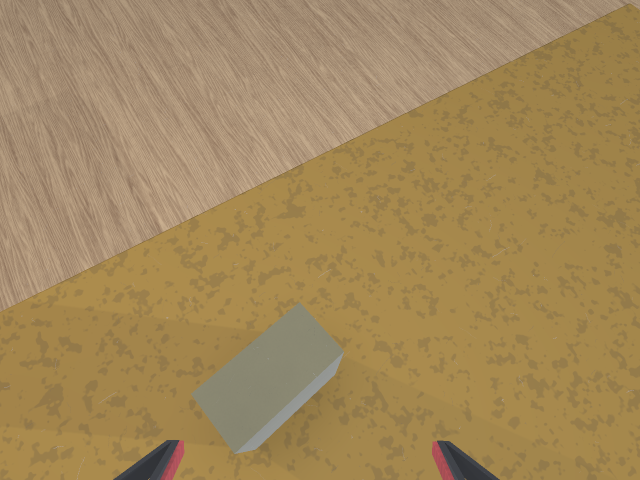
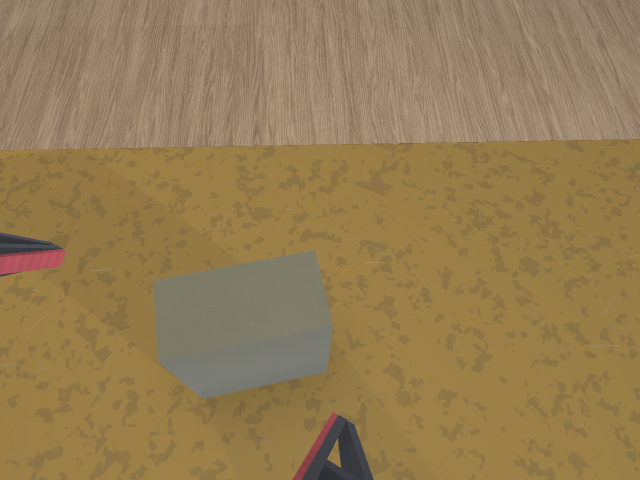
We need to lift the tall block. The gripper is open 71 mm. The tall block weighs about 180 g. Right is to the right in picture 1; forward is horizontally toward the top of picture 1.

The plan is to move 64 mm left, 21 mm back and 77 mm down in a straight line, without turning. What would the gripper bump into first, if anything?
Nothing
